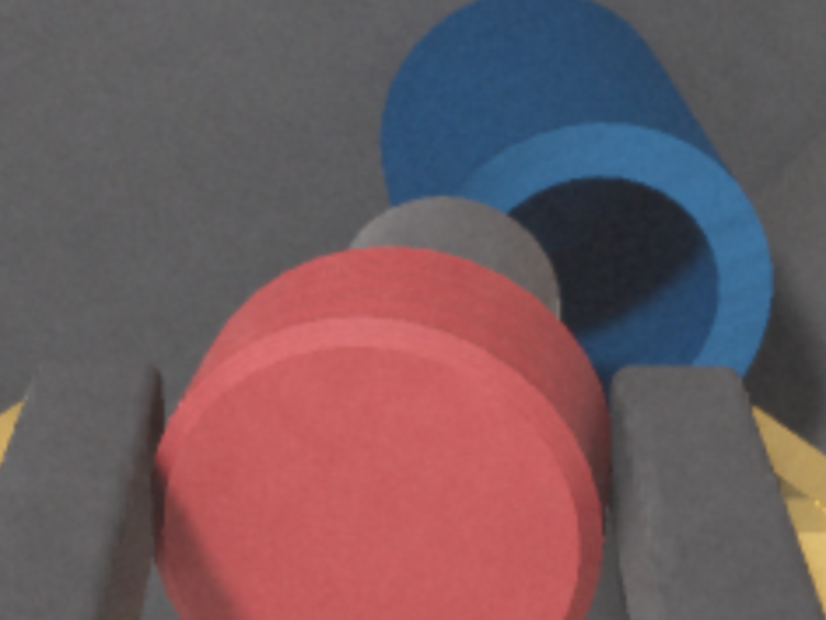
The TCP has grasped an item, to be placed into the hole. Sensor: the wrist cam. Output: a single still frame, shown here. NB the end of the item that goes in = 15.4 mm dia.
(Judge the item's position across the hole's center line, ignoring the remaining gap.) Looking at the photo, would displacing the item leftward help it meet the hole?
No
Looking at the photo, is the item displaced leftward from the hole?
Yes
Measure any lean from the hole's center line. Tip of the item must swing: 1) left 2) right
1
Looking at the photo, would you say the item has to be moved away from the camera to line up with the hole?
Yes
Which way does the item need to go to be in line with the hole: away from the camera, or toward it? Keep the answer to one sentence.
It needs to go away from the camera.
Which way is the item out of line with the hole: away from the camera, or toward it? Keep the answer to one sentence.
It is out of line toward the camera.
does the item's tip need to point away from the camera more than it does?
no
